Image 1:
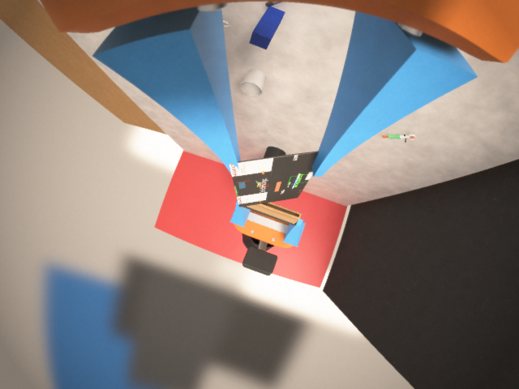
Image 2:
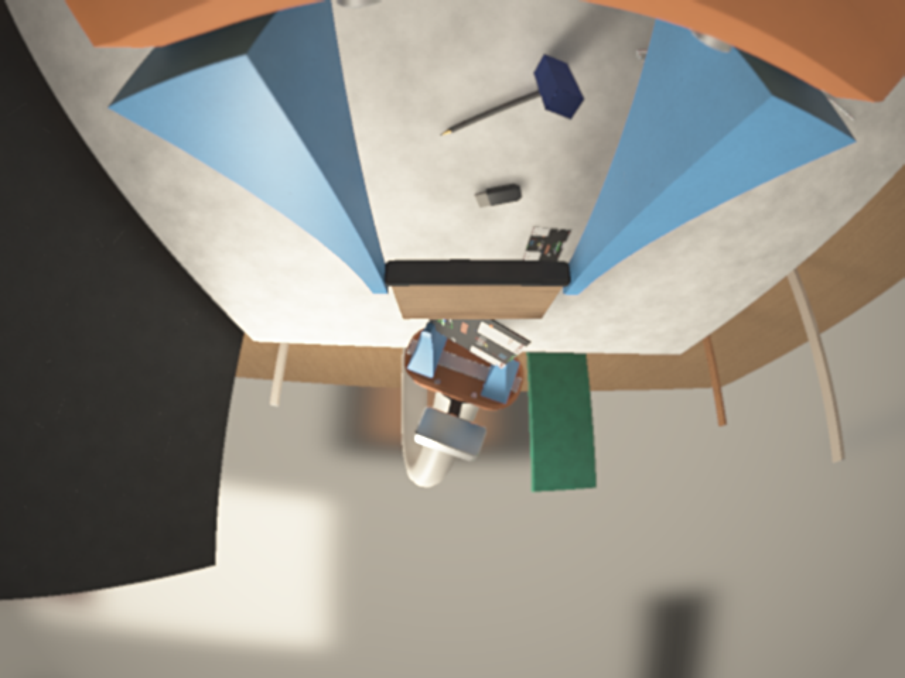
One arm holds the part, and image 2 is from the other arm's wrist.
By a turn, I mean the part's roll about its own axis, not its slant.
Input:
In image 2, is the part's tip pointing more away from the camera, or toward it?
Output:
Toward
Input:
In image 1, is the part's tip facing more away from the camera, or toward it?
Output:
Away
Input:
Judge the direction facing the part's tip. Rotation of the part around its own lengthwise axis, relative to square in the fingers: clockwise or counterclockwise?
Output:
Clockwise
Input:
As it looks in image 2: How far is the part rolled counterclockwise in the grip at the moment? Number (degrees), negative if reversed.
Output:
-10
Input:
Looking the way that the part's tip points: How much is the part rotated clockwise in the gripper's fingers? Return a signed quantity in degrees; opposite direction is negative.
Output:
-10
